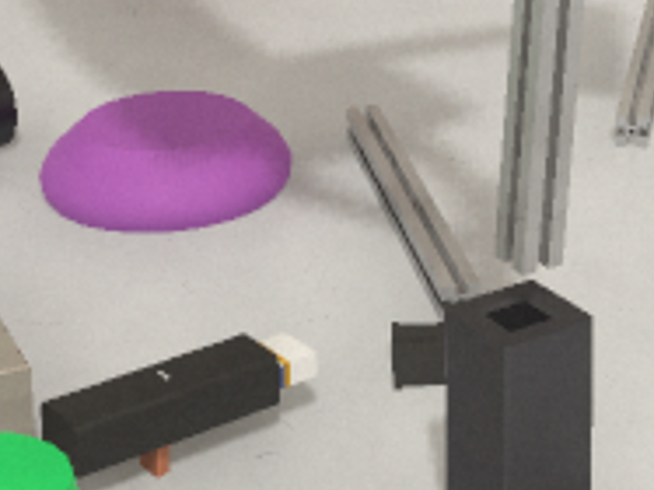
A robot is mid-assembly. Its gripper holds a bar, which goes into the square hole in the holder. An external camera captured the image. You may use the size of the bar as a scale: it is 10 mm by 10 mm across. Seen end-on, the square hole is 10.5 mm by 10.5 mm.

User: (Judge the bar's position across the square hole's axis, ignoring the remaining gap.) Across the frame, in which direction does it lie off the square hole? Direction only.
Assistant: right
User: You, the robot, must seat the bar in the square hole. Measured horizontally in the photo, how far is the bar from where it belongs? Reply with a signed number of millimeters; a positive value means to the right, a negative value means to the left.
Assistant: +1.9 mm
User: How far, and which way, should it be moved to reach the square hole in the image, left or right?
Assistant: 1.9 mm left
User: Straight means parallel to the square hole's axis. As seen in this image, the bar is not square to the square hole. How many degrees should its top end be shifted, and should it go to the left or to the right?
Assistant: 4.1 degrees, to the left
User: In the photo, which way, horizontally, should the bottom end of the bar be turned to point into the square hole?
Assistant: Right
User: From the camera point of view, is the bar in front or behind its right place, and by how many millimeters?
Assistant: Behind, 3.1 mm
